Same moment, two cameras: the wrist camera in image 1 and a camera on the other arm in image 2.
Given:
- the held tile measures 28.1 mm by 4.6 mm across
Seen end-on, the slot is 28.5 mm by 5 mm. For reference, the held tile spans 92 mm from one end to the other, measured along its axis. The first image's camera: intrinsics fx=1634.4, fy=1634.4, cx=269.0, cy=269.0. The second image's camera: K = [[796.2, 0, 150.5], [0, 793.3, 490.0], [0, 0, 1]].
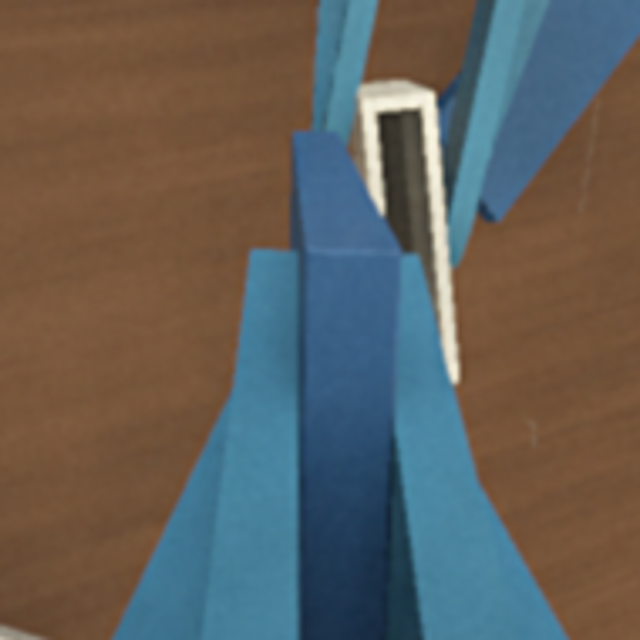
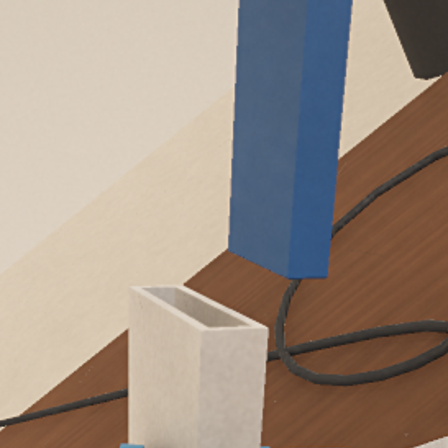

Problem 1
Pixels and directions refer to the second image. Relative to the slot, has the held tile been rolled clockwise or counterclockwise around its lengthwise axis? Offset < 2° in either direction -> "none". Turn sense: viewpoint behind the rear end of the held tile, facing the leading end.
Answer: clockwise

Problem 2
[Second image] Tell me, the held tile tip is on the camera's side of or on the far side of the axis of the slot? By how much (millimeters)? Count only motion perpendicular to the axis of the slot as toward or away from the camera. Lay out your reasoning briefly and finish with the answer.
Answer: Leading end at [271, 263], slot at [189, 304]
Gap along the axis ≈ 4.6 mm
Pushed straight in, it lands at [268, 300]
Its miss has a component of 6.3 px away from the camera
Scale that way ≈ 1.34 px/mm
Offset = 6.3 / 1.34 = 4.7 mm
Answer: far side, 4.7 mm

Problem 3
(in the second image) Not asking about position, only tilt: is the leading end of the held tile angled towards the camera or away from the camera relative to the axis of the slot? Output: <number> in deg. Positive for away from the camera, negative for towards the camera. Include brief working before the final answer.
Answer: Leading end at [271, 263]
20 mm back along its center line: [282, 85]
If it were straight, that would be at [283, 85]
The difference has a component of 0.0 px away from the camera
At about 0.85 px/mm, that's 0.0 / 0.85 = 0.0 mm
Its rear end leans asin(0.0 / 20) = 0° that way
Answer: 0

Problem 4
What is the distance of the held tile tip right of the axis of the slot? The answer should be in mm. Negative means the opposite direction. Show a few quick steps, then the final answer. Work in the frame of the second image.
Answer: Leading end at [271, 263], slot at [189, 304]
Gap along the axis ≈ 4.6 mm
Pushed straight in, it lands at [268, 300]
Its miss has a component of 78.9 px right
Scale that way ≈ 8.0 px/mm
Offset = 78.9 / 8.0 = 9.9 mm
Answer: 9.9
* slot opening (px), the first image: [410, 242]
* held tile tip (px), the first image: [310, 266]
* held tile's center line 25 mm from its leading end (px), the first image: [315, 306]
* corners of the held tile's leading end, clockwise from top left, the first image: [292, 130], [336, 131], [327, 399], [284, 398]
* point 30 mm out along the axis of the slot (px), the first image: [436, 286]
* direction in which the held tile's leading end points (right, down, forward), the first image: [0.01, -0.15, 0.99]
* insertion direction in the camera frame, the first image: [0.01, -0.14, 0.99]
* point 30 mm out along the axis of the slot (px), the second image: [198, 25]
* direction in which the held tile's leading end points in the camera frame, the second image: [-0.01, 0.92, 0.39]
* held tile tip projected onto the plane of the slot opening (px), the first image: [309, 260]

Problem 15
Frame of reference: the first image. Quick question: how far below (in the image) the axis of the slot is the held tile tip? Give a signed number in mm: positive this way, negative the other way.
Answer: 1.9
